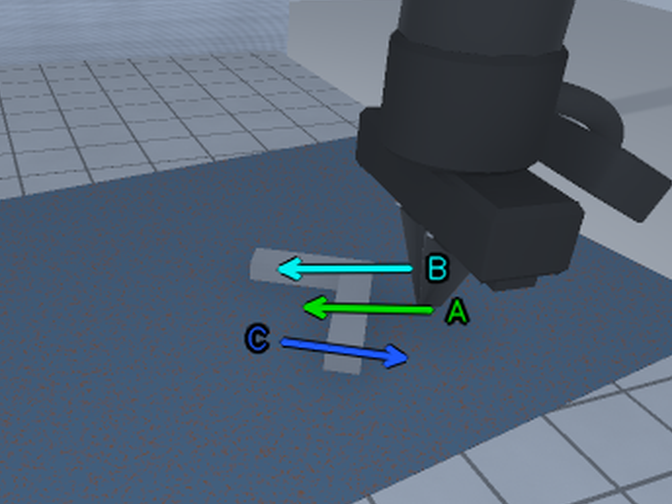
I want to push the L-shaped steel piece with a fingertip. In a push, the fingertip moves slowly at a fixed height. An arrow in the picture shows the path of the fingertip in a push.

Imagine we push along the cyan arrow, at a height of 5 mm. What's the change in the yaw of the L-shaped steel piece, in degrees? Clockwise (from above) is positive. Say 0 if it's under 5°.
-46

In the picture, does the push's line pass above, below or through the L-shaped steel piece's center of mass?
Above it

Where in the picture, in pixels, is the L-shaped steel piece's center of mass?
(330, 294)

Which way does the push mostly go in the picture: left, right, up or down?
left

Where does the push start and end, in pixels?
From (409, 268) to (282, 269)
